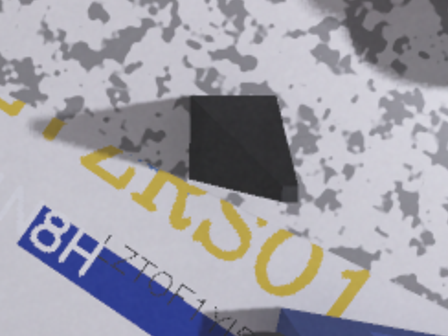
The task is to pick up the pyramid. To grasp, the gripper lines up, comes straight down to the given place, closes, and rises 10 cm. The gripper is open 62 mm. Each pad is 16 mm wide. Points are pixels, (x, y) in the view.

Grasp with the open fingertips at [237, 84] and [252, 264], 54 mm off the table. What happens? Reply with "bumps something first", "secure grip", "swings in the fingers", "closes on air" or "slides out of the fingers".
secure grip
